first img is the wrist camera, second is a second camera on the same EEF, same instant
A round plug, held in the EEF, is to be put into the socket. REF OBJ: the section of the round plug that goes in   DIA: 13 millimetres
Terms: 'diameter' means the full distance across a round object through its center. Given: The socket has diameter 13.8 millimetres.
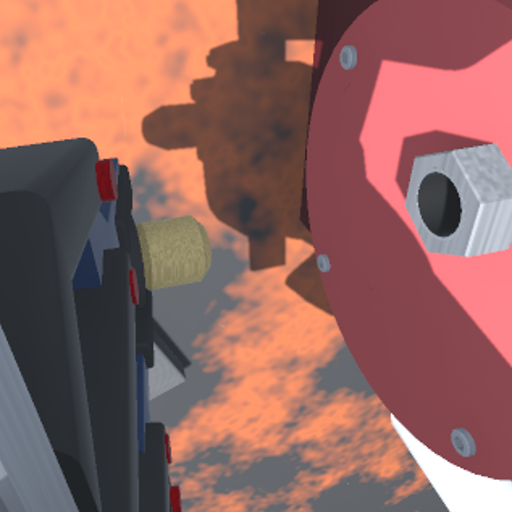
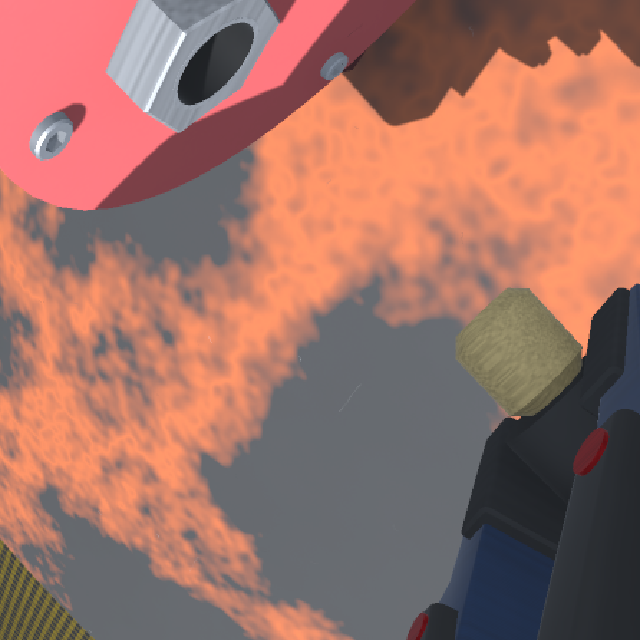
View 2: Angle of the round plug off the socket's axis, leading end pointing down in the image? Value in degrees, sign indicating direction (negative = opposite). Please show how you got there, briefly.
Leading end at (481, 312)
10 mm back along its center line: (534, 369)
If it were straight, that would be at (539, 363)
The difference has a component of 7.3 px down in the image
At about 7.75 px/mm, that's 7.3 / 7.75 = 0.9 mm
Its rear end leans asin(0.9 / 10) = 5° that way, so its leading end points up in the image
Answer: -5
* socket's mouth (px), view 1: (438, 204)
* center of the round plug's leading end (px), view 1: (203, 246)
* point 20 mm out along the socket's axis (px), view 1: (349, 220)
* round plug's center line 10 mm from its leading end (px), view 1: (154, 254)
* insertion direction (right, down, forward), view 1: [0.98, -0.17, 0.13]
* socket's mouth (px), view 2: (216, 64)
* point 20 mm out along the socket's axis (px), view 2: (311, 154)
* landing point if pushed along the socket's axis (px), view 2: (214, 65)
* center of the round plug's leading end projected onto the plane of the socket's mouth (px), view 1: (439, 204)
